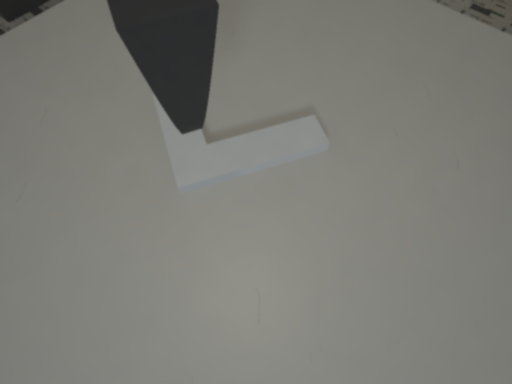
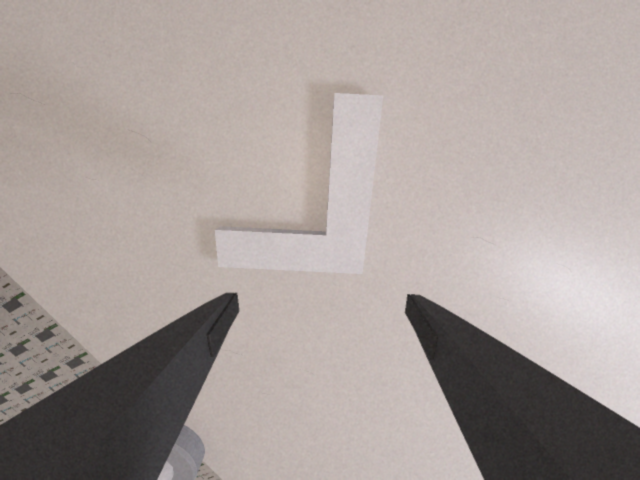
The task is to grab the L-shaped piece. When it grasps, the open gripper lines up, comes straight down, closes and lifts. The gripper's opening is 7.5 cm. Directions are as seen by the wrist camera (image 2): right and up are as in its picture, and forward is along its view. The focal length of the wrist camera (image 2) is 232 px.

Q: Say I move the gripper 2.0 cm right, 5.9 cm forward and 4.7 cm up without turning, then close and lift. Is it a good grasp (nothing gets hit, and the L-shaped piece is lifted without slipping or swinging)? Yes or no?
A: Yes
